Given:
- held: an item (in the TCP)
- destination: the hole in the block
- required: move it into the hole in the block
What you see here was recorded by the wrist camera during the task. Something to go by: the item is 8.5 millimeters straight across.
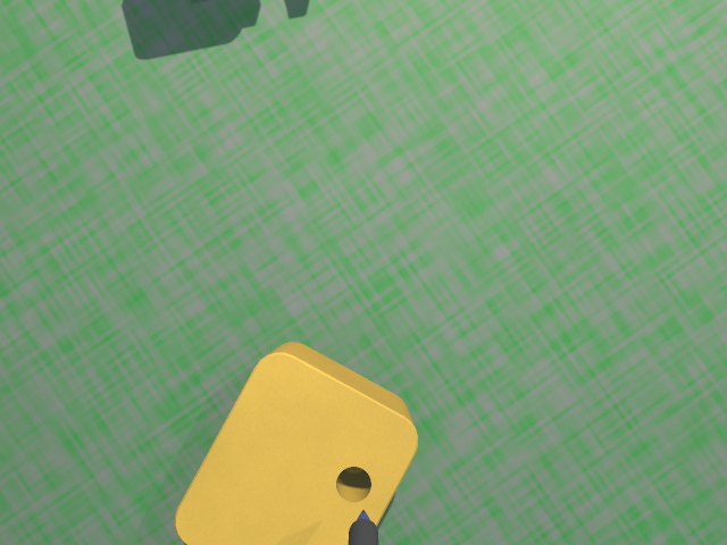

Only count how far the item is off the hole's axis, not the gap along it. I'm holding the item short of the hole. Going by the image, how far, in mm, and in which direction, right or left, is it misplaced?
3.3 mm, right

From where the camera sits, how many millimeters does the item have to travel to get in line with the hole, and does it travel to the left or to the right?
3.3 mm, to the left

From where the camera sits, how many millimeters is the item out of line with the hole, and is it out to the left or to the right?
3.3 mm, to the right
